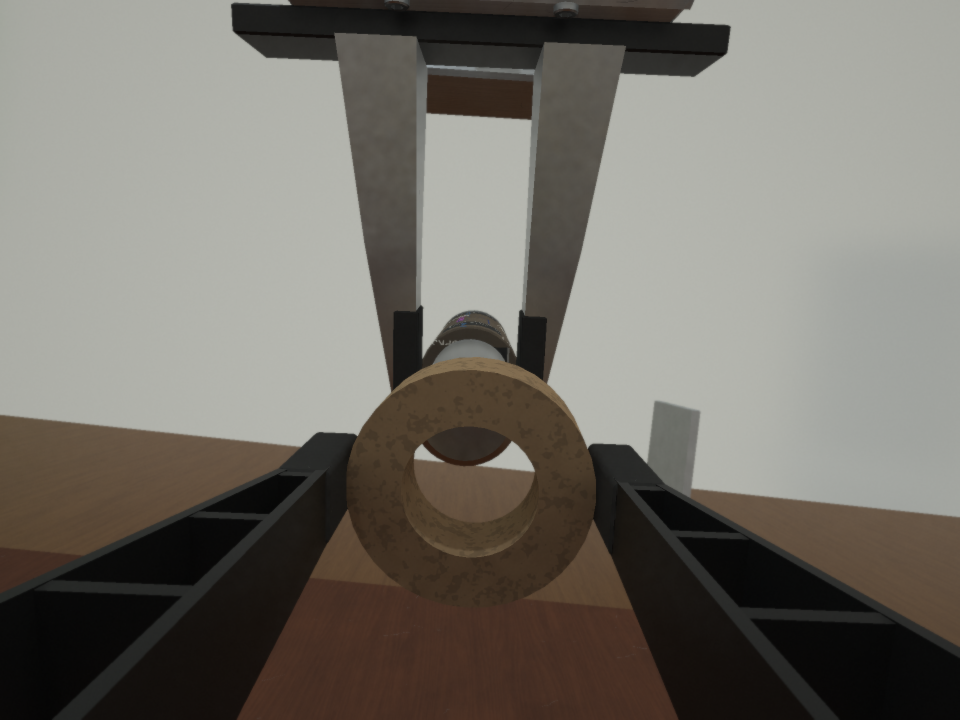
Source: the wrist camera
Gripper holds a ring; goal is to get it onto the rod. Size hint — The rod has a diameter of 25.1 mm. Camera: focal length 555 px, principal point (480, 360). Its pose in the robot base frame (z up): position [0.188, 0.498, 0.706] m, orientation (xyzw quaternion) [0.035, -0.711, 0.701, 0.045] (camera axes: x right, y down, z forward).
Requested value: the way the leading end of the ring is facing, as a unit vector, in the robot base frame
[-0.04, -0.99, 0.16]
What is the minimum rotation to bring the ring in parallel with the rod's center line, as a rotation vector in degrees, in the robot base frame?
[2, 0, 3]
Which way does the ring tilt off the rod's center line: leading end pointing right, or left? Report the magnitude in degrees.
Right, 3°
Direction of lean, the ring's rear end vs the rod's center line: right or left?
Left
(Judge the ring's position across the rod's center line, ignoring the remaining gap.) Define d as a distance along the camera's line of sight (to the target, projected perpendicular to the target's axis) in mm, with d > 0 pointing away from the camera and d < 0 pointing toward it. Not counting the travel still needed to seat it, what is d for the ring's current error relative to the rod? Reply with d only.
8
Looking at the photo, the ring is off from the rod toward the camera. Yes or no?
No
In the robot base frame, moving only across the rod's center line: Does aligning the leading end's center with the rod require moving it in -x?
No
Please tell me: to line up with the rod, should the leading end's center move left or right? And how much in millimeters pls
Left, 3 mm
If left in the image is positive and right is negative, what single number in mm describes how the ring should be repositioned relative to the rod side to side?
+3 mm
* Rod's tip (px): (465, 416)
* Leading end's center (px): (474, 465)
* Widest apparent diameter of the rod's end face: 91 px
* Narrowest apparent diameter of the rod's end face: 88 px
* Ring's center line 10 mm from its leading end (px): (471, 483)
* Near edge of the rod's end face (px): (468, 371)
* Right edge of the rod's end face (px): (511, 419)
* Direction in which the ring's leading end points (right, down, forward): [0.05, -0.17, 0.98]
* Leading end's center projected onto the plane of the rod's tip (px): (474, 449)
